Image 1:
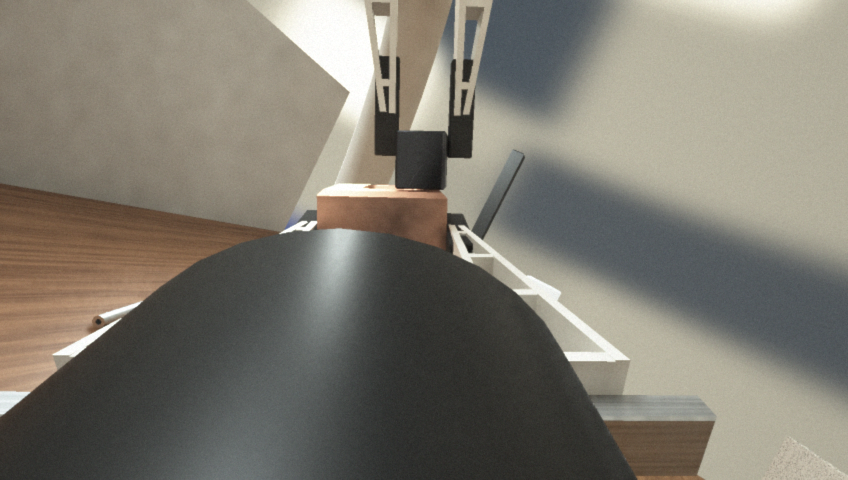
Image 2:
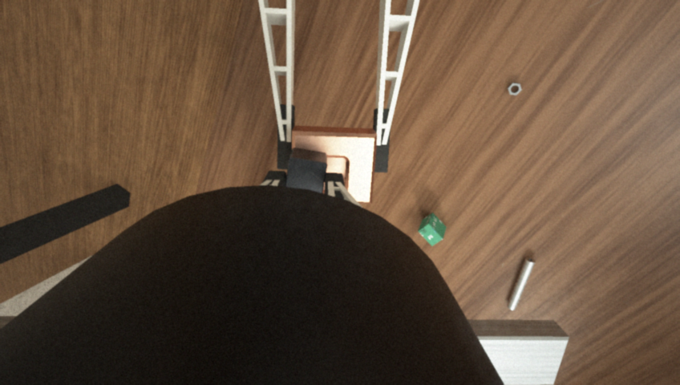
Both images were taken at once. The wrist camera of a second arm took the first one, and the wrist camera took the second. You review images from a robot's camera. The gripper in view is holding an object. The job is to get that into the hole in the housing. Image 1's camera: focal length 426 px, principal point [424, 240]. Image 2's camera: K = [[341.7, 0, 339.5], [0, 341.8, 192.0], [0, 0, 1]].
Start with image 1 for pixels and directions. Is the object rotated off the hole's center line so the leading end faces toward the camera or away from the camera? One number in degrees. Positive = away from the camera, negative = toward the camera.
-1

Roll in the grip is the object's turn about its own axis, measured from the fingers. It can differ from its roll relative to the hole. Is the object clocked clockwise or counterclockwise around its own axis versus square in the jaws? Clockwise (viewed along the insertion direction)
clockwise

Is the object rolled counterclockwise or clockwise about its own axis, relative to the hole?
clockwise

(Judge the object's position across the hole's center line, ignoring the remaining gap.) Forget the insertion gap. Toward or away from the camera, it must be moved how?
Away from the camera

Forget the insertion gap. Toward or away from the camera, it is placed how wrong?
Too much toward the camera

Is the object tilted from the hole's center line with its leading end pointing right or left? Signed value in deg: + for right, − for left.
0
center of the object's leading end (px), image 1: [421, 188]
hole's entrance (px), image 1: [393, 187]
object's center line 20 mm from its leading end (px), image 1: [422, 139]
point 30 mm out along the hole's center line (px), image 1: [395, 114]
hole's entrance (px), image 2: [327, 176]
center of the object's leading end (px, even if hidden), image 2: [307, 166]
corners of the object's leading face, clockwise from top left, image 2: [293, 148], [326, 153], [320, 184], [289, 179]
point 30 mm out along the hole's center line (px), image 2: [327, 193]
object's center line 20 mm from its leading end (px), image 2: [305, 177]
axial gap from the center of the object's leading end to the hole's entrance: 0 mm
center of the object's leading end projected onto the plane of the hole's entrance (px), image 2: [307, 166]
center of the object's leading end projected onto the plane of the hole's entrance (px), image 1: [421, 189]
